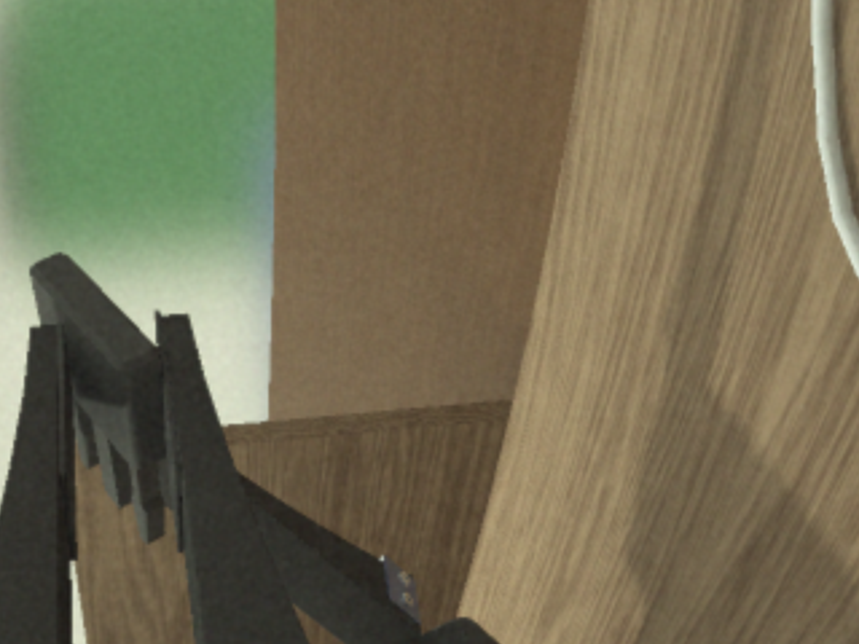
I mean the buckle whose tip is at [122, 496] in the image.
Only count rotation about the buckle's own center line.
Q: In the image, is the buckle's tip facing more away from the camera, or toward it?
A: away
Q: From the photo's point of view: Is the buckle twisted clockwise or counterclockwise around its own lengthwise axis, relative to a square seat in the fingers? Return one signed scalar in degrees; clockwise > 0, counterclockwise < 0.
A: -27
